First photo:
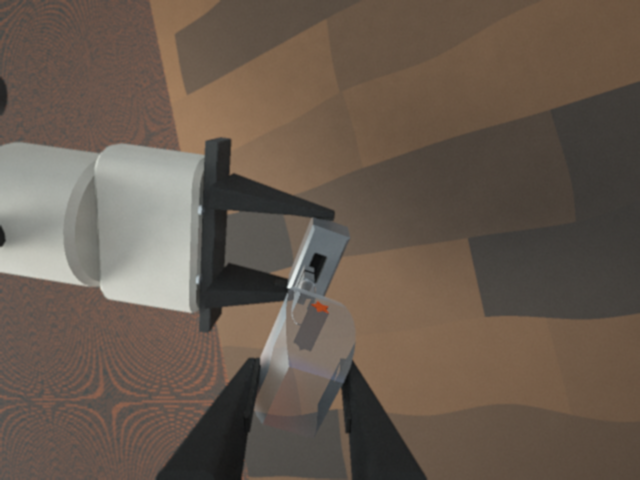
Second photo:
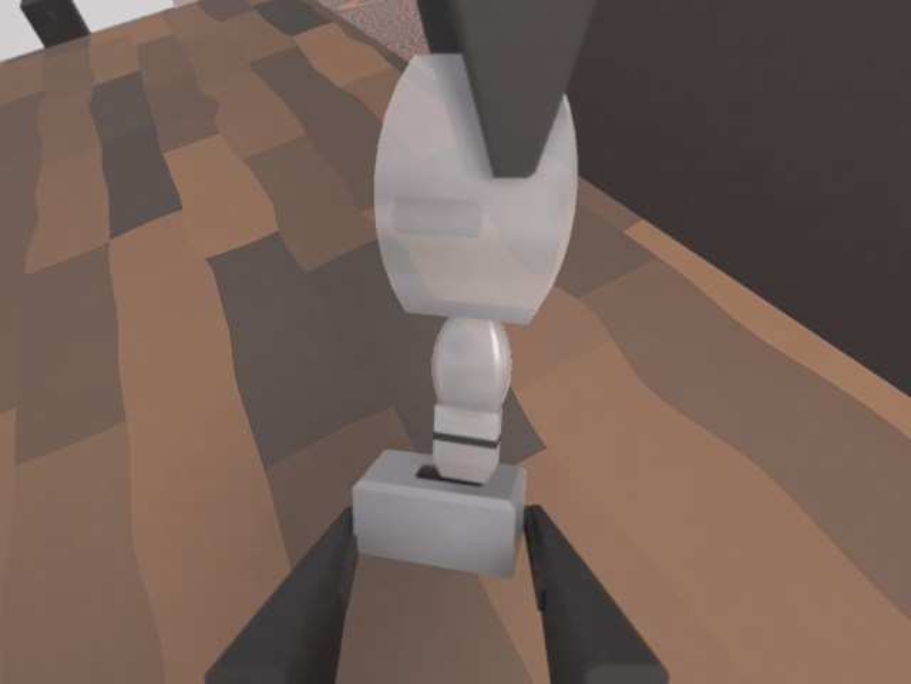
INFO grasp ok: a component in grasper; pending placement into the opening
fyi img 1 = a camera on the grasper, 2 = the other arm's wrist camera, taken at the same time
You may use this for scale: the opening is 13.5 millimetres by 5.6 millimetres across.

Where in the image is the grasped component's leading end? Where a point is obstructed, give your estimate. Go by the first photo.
[304, 274]
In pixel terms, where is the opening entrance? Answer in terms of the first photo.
[315, 268]
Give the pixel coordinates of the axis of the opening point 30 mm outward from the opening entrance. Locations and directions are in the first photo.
[316, 301]
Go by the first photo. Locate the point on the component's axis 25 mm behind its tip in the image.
[303, 305]
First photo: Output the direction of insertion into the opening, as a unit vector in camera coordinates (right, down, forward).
[0.00, -0.35, 0.94]
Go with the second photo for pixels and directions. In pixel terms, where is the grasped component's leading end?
[464, 476]
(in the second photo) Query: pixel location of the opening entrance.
[451, 475]
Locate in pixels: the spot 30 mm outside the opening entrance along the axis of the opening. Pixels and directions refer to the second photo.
[453, 334]
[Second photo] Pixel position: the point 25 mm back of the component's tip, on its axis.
[472, 353]
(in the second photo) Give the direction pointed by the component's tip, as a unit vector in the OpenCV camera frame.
[-0.05, 0.97, 0.23]
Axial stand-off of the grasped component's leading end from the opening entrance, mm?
2.3 mm
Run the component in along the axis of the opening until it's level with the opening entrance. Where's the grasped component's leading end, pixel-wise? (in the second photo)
[464, 486]
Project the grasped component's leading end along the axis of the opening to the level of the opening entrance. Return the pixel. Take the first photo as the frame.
[304, 272]
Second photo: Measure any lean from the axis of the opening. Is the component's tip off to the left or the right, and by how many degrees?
The left, 2°
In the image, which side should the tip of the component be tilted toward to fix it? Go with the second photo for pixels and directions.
Right
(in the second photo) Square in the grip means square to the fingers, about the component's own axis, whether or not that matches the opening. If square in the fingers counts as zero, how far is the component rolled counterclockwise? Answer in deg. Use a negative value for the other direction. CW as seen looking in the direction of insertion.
-21
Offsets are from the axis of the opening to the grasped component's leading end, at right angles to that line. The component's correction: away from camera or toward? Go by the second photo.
Away from the camera.
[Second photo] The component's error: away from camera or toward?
Toward the camera.
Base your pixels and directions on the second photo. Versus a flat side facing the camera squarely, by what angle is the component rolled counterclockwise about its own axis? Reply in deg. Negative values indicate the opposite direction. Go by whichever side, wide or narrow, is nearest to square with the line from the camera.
-12
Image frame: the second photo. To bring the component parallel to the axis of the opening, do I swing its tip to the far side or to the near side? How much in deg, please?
far side, 1 deg
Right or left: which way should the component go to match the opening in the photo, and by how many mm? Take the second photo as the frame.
Left, 2.7 mm
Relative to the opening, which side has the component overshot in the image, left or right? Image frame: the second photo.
Right
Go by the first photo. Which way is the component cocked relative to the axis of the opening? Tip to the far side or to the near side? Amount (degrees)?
near side, 2 deg
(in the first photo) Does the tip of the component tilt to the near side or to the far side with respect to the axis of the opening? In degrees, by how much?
near side, 2 deg
